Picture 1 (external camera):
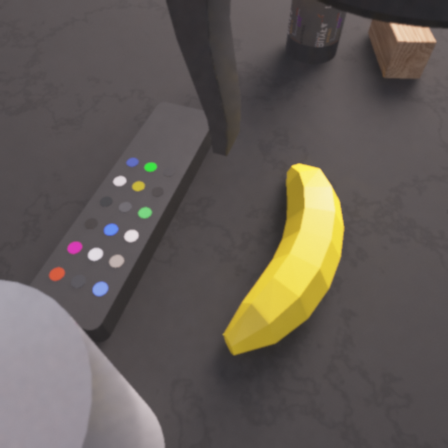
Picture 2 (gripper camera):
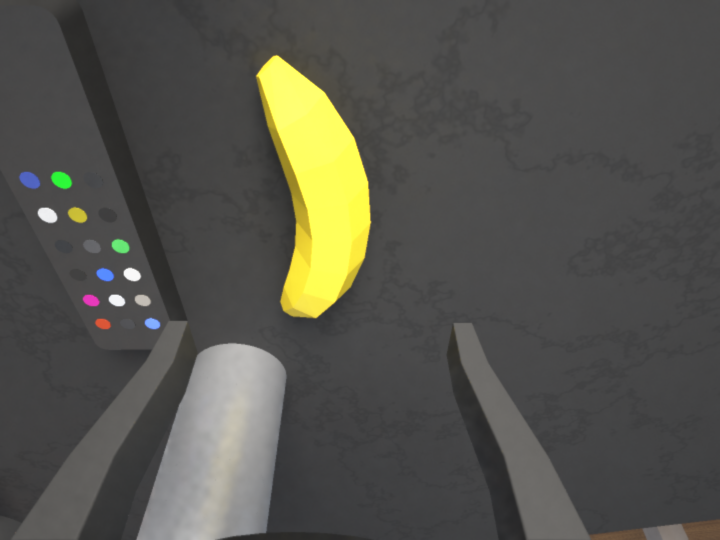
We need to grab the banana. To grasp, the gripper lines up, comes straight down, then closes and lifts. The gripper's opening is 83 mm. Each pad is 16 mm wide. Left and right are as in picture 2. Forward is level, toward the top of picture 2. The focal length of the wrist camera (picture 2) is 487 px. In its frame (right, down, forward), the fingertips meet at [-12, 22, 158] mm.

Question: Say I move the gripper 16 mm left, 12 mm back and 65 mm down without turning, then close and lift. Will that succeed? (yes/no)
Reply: yes

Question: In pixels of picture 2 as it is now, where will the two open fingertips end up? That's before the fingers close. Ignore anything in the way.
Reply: [199, 243] and [387, 245]

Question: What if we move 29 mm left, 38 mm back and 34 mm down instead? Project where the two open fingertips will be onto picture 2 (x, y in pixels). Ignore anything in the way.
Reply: [166, 336] and [361, 337]

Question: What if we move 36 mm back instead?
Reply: [214, 402] and [437, 403]
